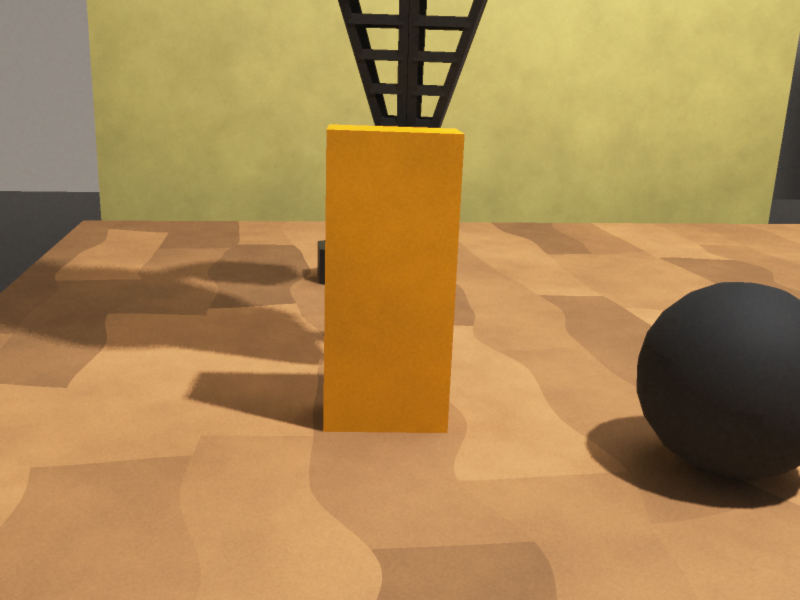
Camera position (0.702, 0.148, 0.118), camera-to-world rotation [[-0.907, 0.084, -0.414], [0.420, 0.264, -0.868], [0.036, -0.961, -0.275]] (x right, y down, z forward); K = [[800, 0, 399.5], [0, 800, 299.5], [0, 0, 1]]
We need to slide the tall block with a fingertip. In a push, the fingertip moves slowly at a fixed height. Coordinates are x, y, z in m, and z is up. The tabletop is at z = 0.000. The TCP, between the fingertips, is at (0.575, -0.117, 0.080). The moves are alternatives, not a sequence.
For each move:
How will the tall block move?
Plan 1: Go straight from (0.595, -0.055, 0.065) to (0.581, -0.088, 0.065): It starts to tip over.
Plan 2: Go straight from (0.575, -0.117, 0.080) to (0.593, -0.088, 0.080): It starts to tip over.
